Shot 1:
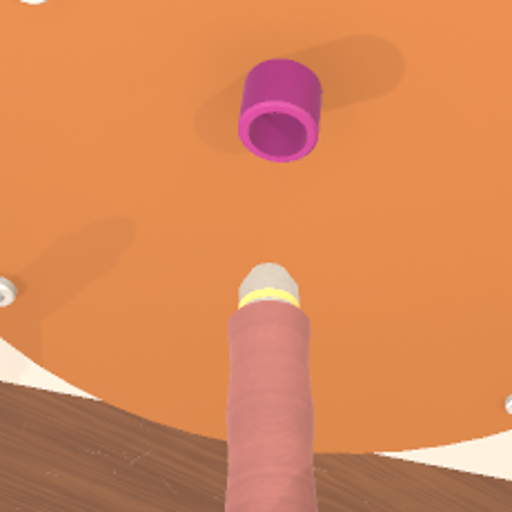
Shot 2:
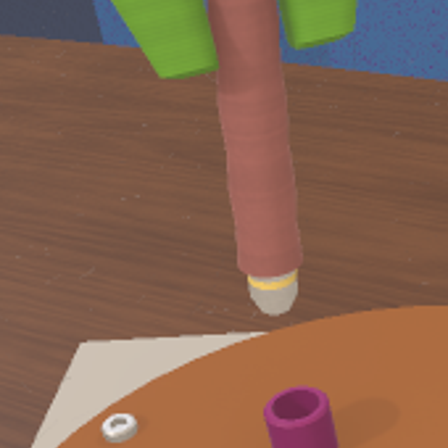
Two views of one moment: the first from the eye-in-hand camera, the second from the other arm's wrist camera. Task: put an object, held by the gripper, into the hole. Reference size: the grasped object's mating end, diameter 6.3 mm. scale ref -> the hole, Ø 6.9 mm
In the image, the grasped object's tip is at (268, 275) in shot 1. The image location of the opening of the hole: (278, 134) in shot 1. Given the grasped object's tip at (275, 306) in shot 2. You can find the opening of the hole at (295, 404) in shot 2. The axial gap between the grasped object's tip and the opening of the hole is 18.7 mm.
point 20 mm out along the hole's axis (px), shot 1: (262, 263)
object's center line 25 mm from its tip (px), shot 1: (271, 477)
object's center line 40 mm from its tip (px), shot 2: (243, 23)
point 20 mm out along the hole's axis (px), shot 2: (268, 286)
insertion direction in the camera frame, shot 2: [0.17, 0.81, 0.56]
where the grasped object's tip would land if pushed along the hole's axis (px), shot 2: (301, 418)
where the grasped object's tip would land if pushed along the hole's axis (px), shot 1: (282, 156)
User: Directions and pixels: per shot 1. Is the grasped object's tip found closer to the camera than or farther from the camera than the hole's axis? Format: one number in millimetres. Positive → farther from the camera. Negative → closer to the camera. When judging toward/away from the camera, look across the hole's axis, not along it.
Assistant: 3.3
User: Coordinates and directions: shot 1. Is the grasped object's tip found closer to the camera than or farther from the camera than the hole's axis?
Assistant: farther
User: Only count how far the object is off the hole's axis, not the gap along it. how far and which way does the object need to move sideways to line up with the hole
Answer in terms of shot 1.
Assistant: 0.8 mm left
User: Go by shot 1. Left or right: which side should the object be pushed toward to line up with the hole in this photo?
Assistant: left
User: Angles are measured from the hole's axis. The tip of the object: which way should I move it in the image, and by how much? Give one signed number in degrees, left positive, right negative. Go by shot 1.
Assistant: -5°
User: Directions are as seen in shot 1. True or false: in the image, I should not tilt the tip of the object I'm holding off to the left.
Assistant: True
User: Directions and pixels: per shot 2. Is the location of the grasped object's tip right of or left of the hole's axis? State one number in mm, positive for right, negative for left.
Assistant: 0.3
